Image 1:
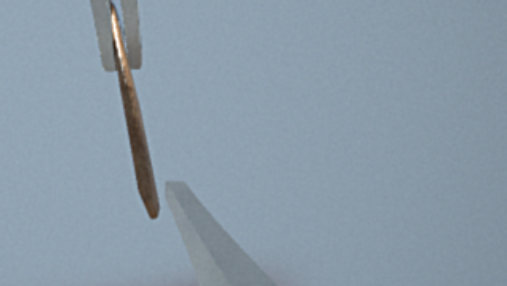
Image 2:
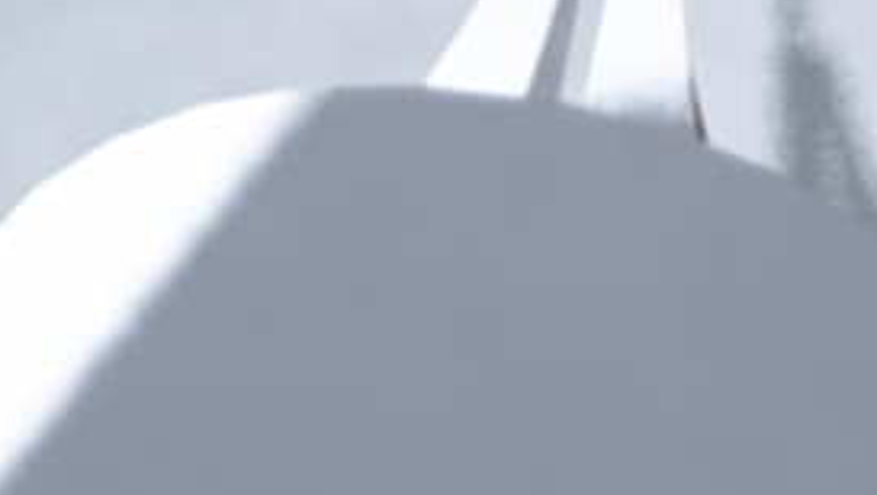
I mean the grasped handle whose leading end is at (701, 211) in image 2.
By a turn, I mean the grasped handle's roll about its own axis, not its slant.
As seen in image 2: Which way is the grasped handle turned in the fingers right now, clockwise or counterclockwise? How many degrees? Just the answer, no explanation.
9° clockwise
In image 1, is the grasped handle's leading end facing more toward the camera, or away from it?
Toward
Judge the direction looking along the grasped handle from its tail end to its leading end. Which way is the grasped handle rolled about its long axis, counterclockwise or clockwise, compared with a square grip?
Clockwise
